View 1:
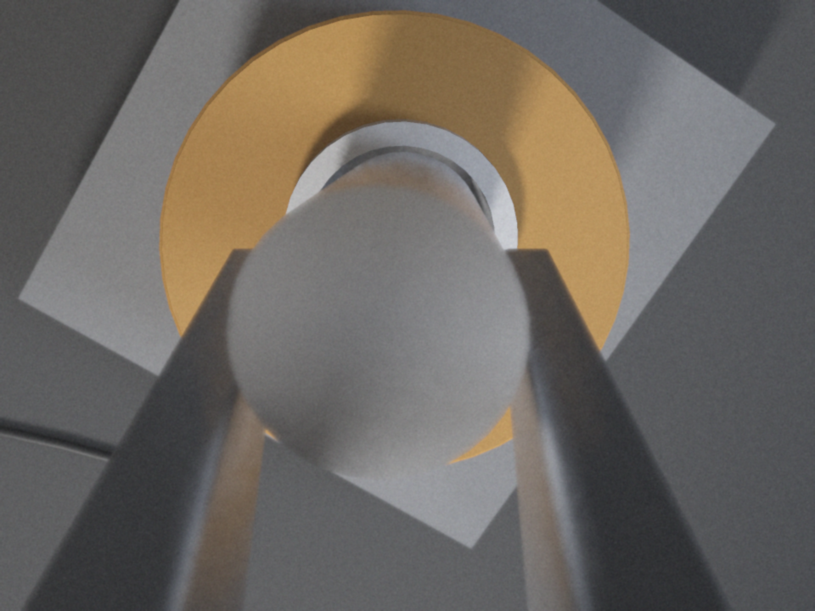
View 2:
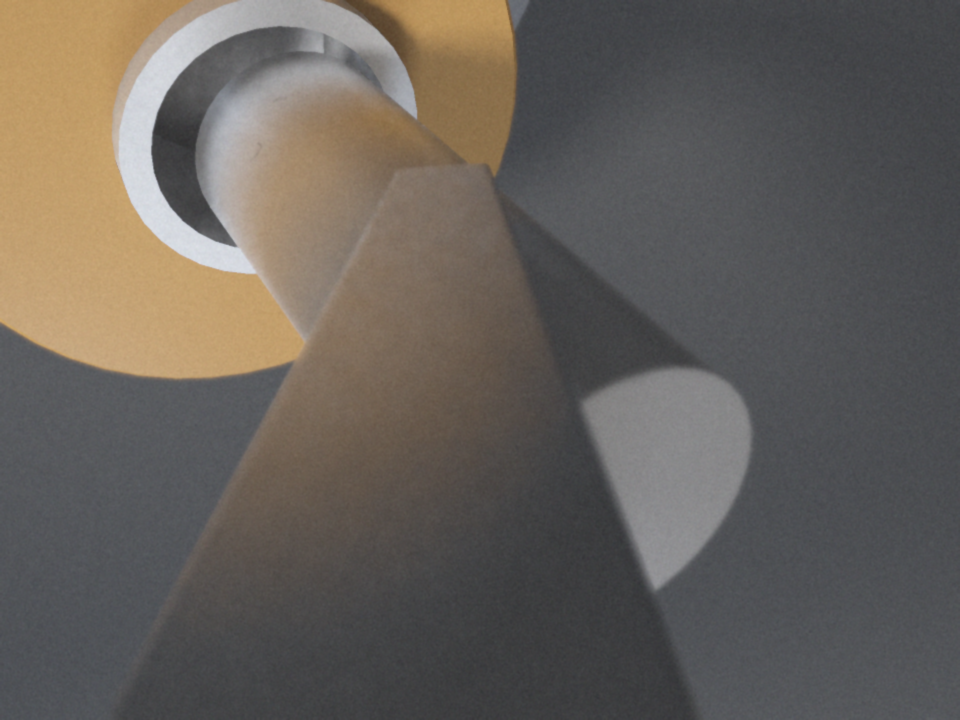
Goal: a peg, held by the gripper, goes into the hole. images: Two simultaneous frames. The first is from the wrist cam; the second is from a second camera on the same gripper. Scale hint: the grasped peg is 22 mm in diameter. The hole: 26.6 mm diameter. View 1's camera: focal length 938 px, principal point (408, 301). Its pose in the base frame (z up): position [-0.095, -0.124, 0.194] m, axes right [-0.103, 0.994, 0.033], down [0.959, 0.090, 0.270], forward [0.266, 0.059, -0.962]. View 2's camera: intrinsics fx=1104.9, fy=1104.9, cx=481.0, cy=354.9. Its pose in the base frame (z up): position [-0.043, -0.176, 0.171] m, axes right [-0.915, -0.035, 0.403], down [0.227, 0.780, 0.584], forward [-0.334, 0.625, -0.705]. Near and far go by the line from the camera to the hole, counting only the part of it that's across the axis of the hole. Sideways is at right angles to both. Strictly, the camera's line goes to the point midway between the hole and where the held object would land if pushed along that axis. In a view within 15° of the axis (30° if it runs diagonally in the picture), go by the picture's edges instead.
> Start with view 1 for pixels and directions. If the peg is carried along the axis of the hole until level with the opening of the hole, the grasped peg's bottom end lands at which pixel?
(402, 229)

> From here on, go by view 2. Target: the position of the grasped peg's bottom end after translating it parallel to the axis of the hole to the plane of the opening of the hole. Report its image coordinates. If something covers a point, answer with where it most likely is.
(290, 142)

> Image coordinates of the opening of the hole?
(275, 144)

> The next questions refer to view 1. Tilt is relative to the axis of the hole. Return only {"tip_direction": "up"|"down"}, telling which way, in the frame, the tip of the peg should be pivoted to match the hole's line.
{"tip_direction": "up"}

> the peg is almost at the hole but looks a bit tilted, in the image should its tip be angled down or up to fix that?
its tip should be angled up.

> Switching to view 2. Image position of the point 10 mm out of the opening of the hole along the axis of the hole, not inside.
(302, 188)

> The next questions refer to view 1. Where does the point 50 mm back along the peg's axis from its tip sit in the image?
(385, 302)

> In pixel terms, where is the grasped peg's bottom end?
(402, 232)

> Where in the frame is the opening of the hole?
(401, 240)

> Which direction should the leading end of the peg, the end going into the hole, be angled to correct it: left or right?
left

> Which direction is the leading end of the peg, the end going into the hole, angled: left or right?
right

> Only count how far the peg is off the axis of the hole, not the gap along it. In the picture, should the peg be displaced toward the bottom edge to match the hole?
Yes

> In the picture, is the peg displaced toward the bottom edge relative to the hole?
No

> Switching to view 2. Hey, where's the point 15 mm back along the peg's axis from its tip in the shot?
(349, 209)

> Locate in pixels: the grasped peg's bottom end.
(296, 151)

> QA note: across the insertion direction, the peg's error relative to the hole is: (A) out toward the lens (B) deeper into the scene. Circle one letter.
B

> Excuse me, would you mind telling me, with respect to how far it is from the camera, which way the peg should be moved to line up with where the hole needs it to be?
Nearer the camera
